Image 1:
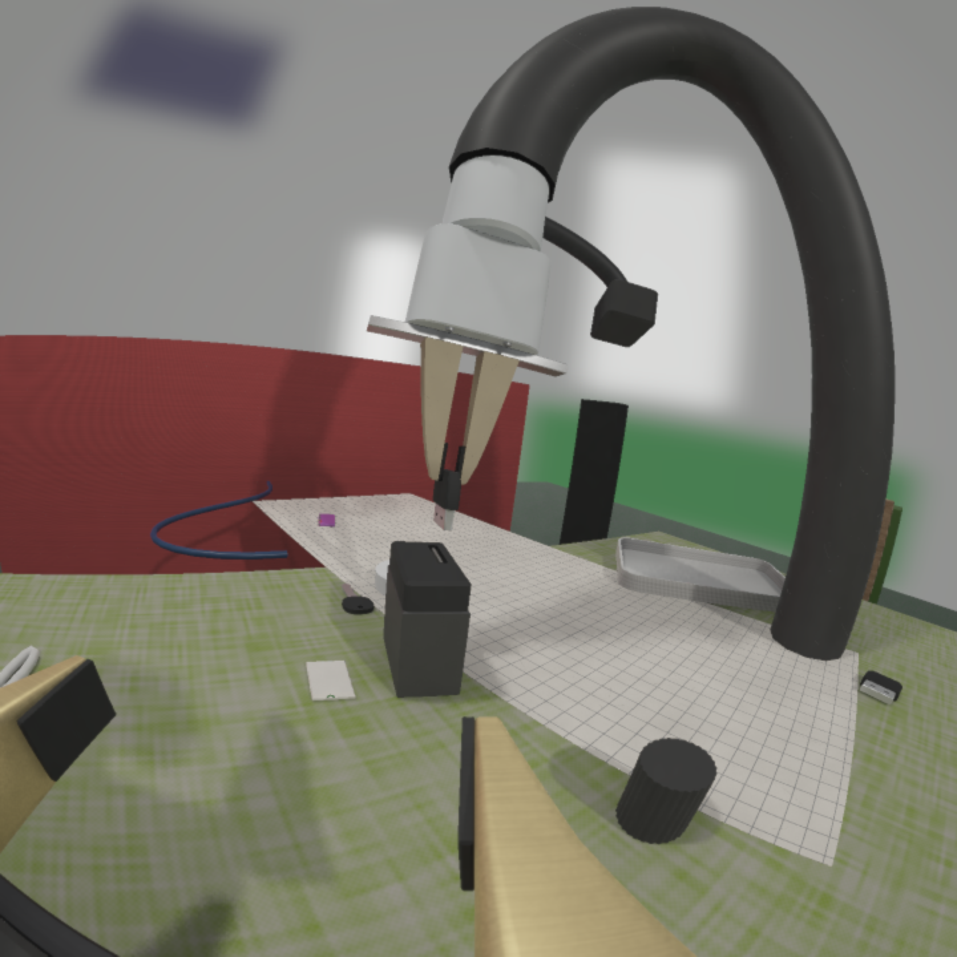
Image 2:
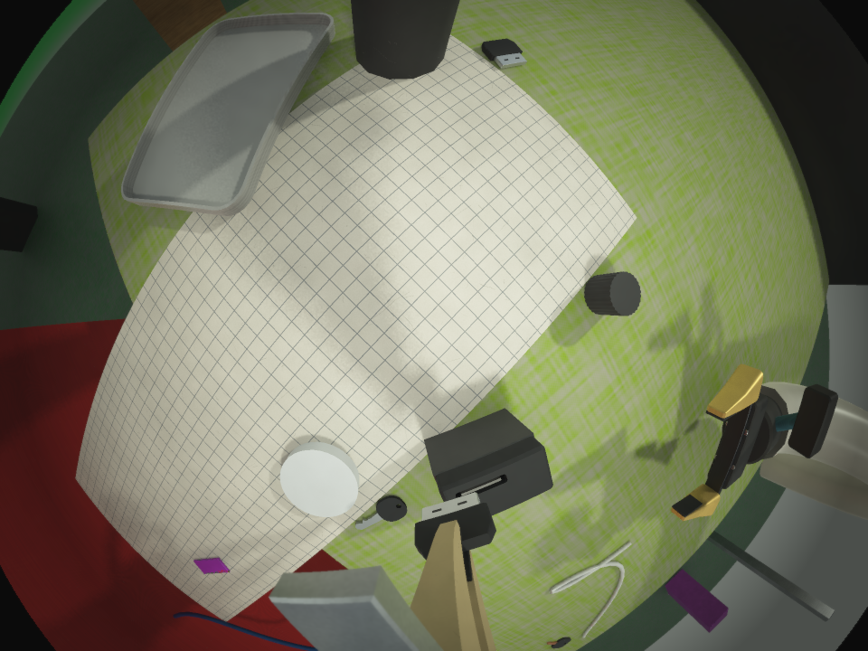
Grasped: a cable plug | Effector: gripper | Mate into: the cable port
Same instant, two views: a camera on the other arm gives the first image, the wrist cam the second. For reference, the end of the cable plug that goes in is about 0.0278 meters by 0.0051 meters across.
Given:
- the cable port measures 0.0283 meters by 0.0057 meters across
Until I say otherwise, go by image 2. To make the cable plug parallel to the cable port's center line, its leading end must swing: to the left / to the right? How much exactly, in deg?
left, 5 deg
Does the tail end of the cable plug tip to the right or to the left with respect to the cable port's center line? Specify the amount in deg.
left, 5 deg
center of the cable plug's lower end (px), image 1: (442, 525)
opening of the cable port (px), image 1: (437, 553)
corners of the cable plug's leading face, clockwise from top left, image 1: (432, 521), (441, 521), (452, 531), (443, 530)
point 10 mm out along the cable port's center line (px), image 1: (439, 535)
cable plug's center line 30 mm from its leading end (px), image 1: (448, 473)
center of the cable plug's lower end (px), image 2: (450, 504)
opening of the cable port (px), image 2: (481, 488)
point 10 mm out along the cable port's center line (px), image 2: (487, 498)
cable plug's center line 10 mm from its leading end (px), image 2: (452, 516)
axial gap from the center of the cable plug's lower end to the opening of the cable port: 0.0106 m
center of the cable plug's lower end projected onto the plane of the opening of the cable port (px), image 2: (446, 492)
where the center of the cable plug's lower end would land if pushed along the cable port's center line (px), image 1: (440, 543)
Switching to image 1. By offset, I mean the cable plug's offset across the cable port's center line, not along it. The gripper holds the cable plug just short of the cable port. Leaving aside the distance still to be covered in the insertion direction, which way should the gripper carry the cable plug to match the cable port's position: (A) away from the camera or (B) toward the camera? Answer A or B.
B
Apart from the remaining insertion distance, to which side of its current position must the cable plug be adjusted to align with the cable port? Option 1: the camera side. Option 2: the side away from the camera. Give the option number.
1
